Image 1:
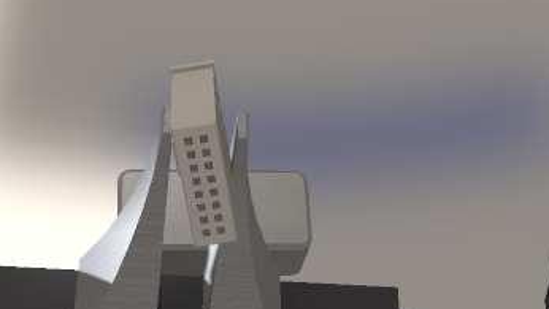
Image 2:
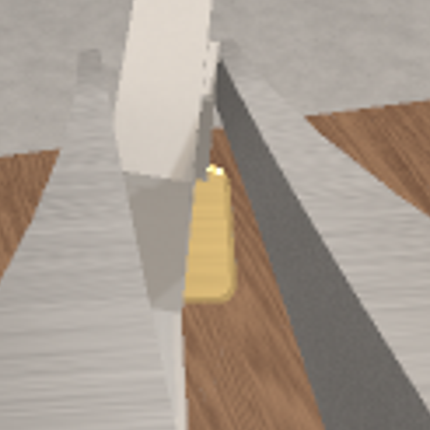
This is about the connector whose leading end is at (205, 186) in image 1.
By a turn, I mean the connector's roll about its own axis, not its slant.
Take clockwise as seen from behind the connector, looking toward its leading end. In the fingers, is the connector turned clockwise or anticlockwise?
clockwise
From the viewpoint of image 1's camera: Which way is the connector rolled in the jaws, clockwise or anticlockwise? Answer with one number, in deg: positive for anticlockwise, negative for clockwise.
+14
